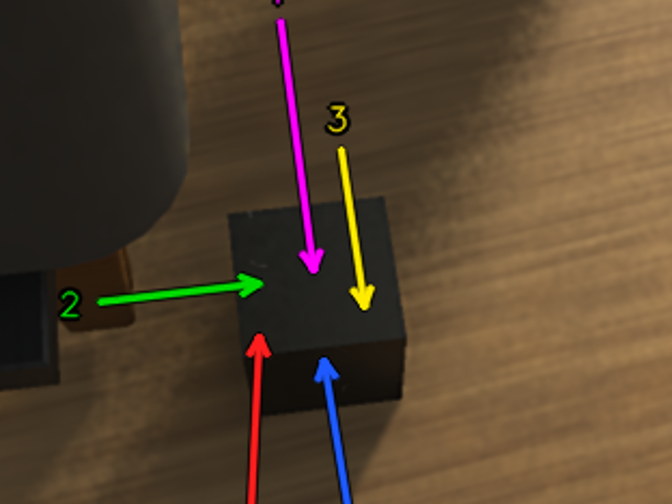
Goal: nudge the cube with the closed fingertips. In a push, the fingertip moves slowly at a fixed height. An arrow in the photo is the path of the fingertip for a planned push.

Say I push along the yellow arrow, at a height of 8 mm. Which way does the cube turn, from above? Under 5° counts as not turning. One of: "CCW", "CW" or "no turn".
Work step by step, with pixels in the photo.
The push goes from (341, 149) to (364, 306).
In the photo, it goes mostly down.
The center of mass is at (317, 310). Projected to the push's height, it's at (318, 323).
The push's line passes right of the center of mass.
Pushing down, right of the center of mass, turns it clockwise.
Answer: CW
